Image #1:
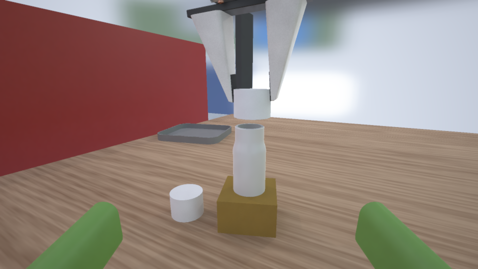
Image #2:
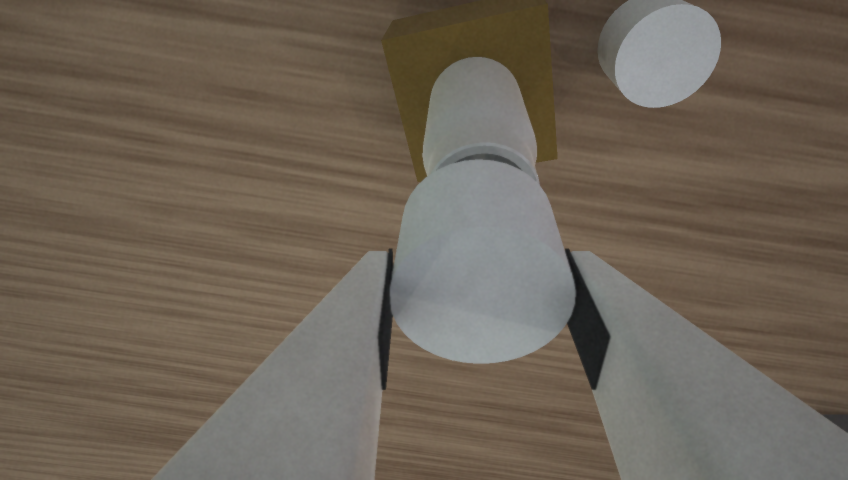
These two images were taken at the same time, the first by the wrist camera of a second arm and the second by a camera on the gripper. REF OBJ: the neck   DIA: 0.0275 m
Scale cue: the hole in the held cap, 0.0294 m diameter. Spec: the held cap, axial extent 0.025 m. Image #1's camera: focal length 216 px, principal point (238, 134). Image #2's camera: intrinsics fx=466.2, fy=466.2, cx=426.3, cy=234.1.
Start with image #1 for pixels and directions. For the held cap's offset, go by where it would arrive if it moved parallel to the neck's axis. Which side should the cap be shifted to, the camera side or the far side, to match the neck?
The camera side, 3 mm.

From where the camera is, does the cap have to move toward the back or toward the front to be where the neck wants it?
front

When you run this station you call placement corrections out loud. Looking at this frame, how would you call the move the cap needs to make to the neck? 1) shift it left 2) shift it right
1

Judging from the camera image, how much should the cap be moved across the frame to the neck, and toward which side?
2 mm toward the left

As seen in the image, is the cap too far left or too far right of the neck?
Too far right
